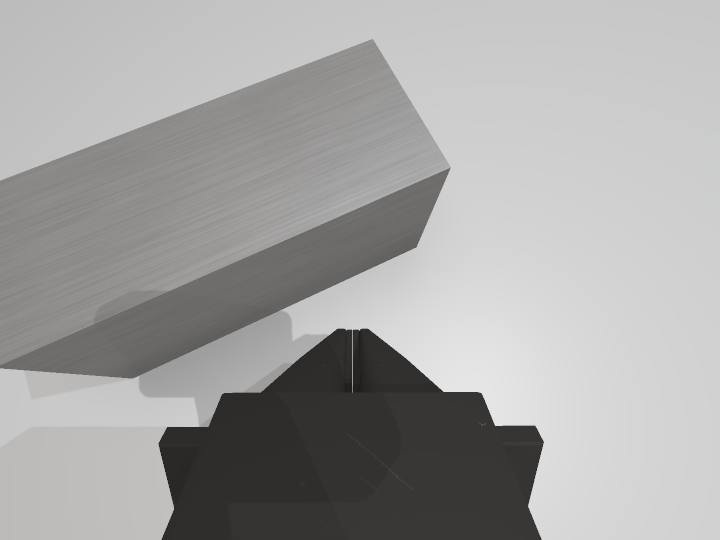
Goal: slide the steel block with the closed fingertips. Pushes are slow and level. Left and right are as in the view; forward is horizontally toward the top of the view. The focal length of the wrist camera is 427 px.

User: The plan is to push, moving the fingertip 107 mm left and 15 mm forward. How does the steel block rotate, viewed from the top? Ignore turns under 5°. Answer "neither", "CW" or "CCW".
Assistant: CW

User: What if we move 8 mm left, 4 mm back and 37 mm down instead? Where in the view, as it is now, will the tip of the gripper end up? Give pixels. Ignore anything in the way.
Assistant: (334, 356)

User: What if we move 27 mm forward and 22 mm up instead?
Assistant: (353, 244)

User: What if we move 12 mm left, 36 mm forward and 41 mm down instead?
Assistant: (328, 272)

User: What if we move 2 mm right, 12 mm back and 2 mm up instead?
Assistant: (358, 367)

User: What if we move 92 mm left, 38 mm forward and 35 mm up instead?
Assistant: (56, 197)

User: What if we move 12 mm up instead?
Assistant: (352, 331)

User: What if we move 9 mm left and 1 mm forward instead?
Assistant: (329, 332)
